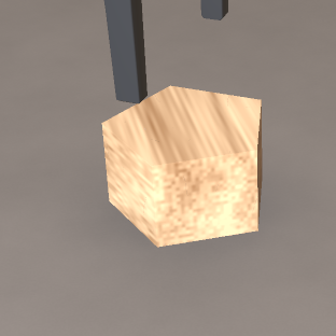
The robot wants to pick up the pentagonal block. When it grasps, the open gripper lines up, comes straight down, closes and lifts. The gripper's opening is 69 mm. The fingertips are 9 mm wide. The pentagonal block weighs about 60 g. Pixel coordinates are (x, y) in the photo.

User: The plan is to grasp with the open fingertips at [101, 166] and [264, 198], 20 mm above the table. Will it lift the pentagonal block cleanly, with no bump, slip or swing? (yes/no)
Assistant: no
